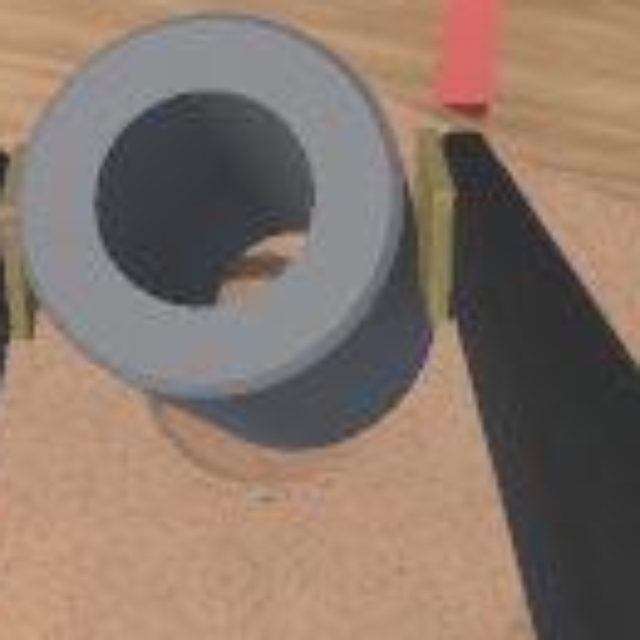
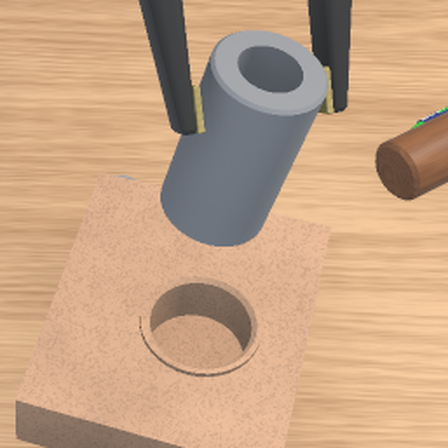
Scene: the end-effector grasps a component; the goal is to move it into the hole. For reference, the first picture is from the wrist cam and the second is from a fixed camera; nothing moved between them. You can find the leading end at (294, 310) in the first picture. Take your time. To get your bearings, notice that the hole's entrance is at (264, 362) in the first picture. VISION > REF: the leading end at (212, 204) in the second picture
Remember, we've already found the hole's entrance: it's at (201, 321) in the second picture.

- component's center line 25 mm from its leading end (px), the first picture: (268, 278)
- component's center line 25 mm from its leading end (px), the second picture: (231, 159)
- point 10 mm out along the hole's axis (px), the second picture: (203, 307)
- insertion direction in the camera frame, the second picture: [0.02, 0.62, 0.78]
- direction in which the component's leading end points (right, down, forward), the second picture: [-0.14, 0.63, 0.76]
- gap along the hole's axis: 75.2 mm
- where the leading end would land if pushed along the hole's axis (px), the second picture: (192, 318)
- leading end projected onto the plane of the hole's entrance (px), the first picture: (282, 373)
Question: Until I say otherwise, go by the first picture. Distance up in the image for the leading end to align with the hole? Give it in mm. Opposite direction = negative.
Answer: 2.1
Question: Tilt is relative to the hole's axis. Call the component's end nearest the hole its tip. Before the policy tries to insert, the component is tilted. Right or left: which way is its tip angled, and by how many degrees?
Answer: Right, 9 degrees
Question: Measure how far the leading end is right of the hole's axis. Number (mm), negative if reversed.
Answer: 3.2
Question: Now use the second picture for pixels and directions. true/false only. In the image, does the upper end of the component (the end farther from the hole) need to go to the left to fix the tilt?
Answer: true
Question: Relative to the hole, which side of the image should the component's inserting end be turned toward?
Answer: Right
